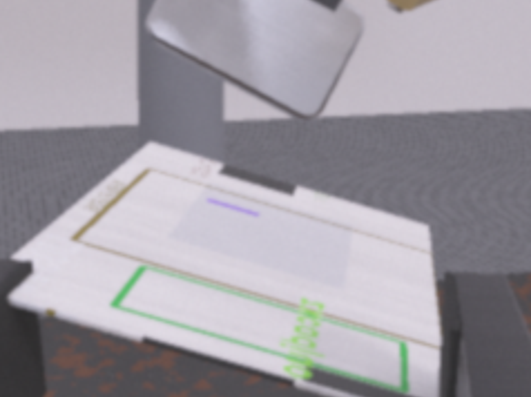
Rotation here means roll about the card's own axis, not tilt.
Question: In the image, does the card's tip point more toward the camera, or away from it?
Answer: away

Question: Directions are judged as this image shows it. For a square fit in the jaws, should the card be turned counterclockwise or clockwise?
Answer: counterclockwise

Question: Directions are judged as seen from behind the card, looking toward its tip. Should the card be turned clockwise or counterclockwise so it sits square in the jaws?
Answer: counterclockwise

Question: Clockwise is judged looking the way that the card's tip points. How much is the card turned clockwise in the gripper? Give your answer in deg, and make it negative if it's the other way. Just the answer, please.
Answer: 16

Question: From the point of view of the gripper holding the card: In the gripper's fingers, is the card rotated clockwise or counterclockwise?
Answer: clockwise
